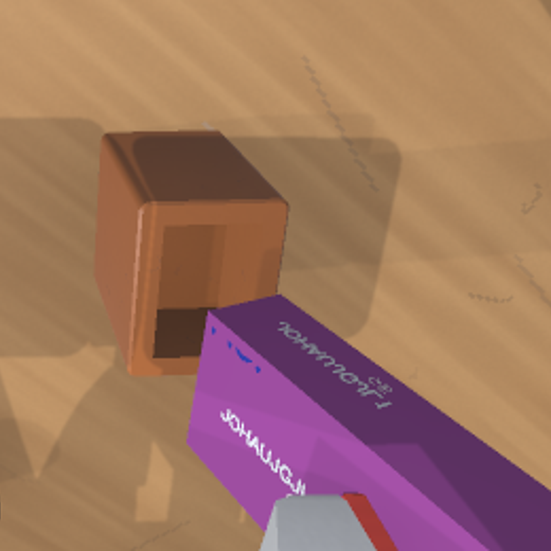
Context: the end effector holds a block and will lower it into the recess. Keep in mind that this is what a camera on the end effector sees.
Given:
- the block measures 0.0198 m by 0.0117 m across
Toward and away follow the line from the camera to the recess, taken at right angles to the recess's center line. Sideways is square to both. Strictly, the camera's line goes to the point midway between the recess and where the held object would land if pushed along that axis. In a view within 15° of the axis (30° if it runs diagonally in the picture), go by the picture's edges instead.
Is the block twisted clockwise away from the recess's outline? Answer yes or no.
Yes
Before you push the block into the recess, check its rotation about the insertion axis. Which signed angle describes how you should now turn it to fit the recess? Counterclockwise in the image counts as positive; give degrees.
+4.0°
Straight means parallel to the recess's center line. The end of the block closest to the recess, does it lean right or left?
It leans left.
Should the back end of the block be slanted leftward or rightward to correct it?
It should be slanted leftward.
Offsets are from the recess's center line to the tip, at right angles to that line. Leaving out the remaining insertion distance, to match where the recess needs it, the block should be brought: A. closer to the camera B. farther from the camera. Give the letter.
A
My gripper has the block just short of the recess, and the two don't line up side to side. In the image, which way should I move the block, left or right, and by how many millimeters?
Right, 2 mm
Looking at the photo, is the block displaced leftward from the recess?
Yes
